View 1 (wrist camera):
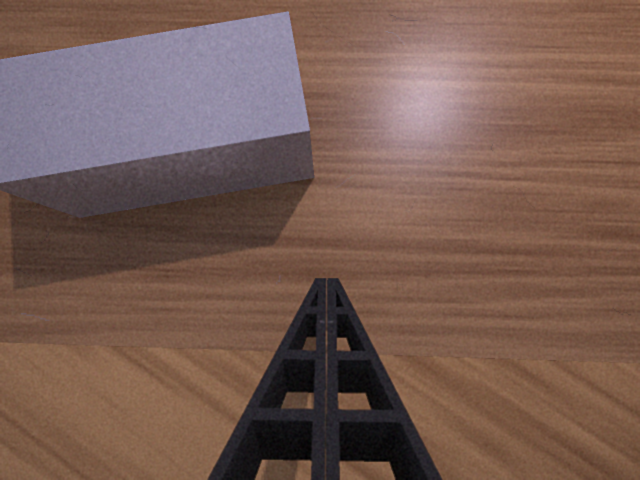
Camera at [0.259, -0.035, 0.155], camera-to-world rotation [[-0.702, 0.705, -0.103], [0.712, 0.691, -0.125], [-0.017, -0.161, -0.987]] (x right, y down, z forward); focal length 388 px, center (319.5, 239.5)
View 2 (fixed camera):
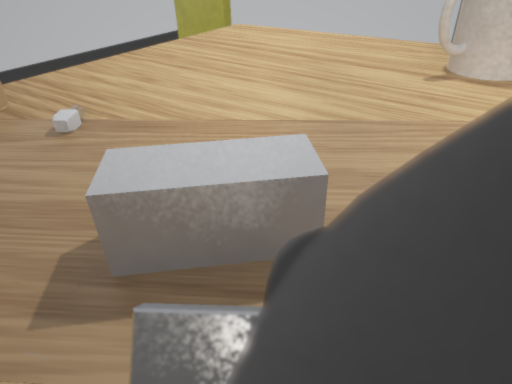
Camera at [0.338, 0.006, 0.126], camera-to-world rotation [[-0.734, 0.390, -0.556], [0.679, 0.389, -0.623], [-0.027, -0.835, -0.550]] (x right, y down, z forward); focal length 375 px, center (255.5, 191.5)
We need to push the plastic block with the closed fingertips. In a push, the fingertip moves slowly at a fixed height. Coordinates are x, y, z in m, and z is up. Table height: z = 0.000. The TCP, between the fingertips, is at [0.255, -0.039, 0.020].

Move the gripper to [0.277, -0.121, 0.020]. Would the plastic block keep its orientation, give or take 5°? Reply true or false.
false

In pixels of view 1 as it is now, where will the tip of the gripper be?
[123, 171]

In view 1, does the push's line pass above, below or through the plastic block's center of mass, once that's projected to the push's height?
Below it

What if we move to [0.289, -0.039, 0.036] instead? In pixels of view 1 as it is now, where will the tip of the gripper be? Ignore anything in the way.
[245, 366]

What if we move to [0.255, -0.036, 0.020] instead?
[333, 291]
